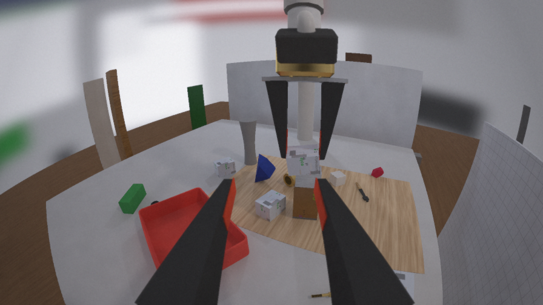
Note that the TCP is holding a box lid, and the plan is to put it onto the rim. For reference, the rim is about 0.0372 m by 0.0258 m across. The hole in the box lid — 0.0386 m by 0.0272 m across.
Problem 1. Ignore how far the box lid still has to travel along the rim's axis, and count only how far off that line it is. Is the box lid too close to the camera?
Yes.
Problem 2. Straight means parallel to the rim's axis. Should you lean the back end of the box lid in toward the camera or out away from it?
away
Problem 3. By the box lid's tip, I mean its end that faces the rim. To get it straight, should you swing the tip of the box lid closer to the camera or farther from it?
closer
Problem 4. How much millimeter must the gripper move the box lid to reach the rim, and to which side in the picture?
7 mm to the right
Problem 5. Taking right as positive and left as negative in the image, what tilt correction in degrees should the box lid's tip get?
-7°
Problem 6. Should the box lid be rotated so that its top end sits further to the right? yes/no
yes
